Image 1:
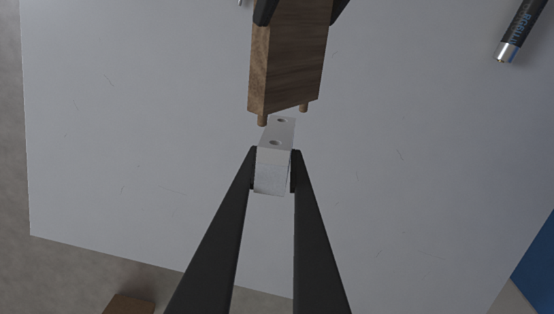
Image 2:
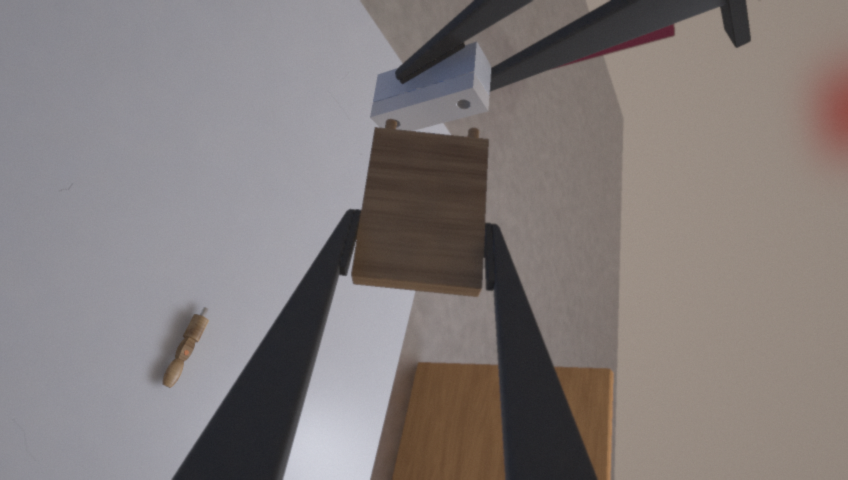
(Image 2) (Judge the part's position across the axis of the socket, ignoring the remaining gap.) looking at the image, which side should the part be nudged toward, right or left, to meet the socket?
left

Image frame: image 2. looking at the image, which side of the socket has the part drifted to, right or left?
right

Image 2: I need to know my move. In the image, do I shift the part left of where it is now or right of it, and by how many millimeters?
Left of it, 2.6 mm

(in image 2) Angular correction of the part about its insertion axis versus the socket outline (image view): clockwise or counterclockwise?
counterclockwise

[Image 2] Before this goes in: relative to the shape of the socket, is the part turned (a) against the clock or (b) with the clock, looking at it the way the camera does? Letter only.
b

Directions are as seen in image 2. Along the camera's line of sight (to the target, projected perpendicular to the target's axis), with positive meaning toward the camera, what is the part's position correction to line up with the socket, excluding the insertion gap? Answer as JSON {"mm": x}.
{"mm": -3.9}

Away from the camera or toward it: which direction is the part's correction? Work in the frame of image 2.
Away from the camera.
